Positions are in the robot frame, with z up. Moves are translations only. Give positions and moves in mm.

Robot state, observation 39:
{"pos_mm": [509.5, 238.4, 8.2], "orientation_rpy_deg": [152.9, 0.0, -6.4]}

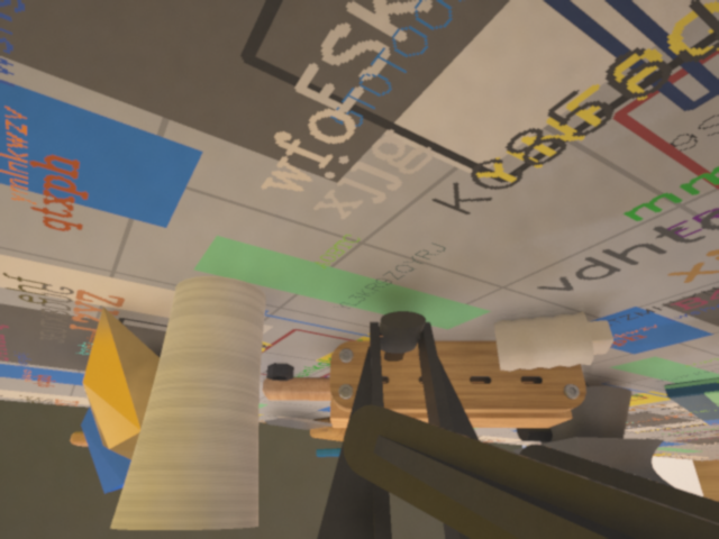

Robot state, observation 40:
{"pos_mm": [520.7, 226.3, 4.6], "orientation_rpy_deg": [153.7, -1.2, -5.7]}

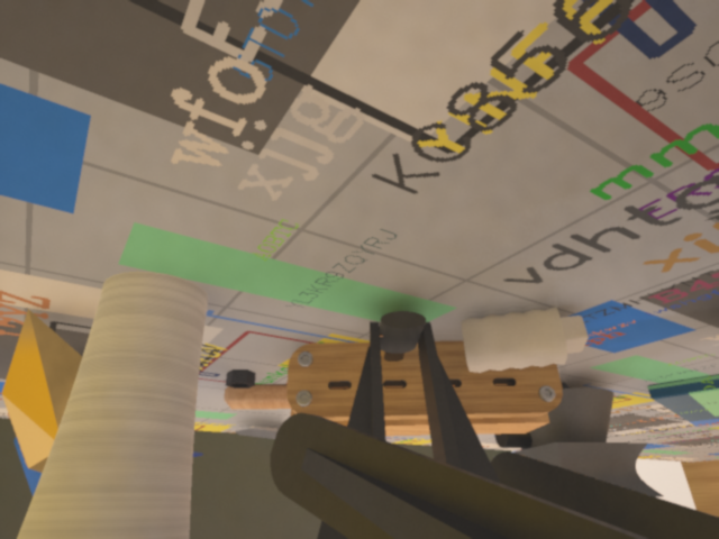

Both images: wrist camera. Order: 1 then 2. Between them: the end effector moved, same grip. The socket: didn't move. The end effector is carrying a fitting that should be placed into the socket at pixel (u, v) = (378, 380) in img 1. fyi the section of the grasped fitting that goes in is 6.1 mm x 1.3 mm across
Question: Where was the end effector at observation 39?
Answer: [509.5, 238.4, 8.2]
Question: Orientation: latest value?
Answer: [153.7, -1.2, -5.7]
